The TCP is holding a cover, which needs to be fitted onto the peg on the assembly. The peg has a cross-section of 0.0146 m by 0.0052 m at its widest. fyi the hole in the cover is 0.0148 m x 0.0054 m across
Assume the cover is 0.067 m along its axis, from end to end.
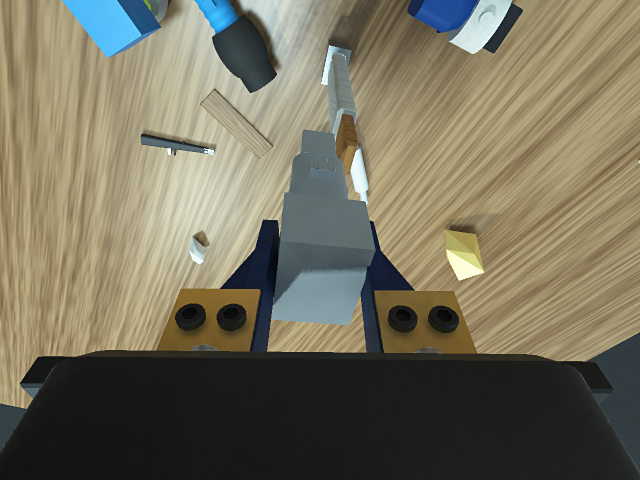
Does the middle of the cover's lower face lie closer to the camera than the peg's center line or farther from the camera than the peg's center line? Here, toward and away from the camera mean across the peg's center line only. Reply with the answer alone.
Closer
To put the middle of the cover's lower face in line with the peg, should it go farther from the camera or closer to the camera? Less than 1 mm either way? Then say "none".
Farther
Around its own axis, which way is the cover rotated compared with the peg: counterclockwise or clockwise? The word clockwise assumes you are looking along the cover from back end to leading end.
Counterclockwise
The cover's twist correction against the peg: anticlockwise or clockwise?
The twist correction is clockwise.
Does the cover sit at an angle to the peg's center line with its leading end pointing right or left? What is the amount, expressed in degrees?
1.4 degrees left
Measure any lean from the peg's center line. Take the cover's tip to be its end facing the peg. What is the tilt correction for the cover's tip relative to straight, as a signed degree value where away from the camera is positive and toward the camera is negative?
+2.3°
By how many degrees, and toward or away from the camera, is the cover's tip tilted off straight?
2.3 degrees, toward the camera.
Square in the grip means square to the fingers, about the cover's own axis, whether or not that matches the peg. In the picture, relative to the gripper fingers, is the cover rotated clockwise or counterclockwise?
It's rotated clockwise.
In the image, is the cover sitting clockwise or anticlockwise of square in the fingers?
clockwise
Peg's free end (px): [347, 159]
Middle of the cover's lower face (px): [314, 156]
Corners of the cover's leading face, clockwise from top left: [303, 128], [334, 133], [325, 181], [296, 178]
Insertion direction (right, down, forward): [0.01, -0.64, 0.77]
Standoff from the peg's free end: 0.0032 m
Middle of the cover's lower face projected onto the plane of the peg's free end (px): [314, 152]
